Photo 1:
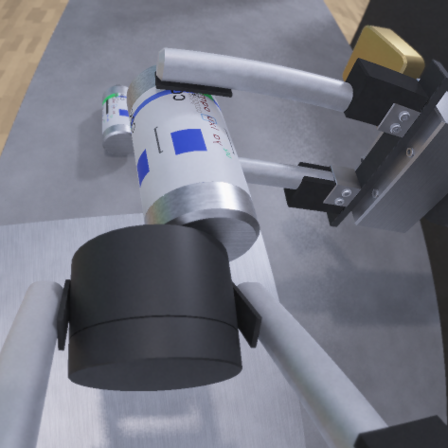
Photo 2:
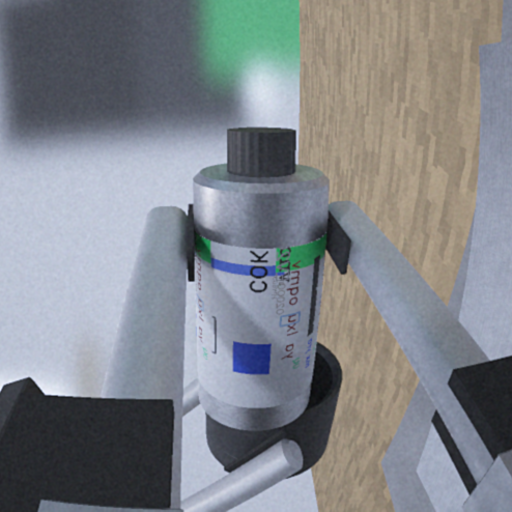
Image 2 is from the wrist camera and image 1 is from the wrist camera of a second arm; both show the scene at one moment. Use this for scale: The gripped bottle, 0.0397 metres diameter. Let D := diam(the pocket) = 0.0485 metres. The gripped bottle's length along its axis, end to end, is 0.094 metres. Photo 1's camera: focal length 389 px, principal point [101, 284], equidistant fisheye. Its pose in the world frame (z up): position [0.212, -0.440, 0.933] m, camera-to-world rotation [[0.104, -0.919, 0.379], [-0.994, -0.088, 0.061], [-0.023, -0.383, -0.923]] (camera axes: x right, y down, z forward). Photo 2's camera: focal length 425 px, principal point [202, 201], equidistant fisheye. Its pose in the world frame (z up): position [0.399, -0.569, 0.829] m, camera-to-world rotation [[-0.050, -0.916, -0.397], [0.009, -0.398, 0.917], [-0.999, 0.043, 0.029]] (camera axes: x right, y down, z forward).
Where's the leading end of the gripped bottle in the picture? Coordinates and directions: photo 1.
[205, 246]
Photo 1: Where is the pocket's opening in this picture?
[149, 266]
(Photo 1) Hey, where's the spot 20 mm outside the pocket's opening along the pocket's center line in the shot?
[146, 219]
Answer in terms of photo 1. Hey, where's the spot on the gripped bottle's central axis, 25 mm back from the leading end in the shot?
[193, 188]
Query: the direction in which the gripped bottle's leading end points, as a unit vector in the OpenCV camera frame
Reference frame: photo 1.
[0.06, 0.91, -0.41]
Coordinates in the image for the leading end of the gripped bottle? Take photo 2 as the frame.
[253, 396]
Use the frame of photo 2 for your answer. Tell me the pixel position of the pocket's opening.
[273, 369]
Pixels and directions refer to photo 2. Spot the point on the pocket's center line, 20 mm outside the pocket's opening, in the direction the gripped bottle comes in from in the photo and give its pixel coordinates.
[277, 329]
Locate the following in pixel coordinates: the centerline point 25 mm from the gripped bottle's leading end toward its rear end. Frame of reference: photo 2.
[256, 340]
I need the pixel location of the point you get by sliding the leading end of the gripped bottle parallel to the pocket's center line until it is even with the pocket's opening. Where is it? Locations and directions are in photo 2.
[253, 402]
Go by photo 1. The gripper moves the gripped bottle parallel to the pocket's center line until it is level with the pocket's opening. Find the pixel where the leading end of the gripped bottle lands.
[206, 253]
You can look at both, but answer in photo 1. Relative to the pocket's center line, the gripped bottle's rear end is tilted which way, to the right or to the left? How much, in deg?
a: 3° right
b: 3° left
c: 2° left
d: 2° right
b
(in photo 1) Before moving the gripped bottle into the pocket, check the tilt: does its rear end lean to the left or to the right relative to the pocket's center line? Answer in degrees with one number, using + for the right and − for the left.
-3
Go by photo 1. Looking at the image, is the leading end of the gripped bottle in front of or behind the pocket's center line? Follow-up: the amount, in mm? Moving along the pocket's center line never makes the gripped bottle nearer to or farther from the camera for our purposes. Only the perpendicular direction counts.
6 mm in front
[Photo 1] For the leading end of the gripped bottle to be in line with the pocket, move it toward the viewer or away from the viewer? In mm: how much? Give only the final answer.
6 mm away
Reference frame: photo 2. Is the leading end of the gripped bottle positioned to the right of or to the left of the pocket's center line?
left
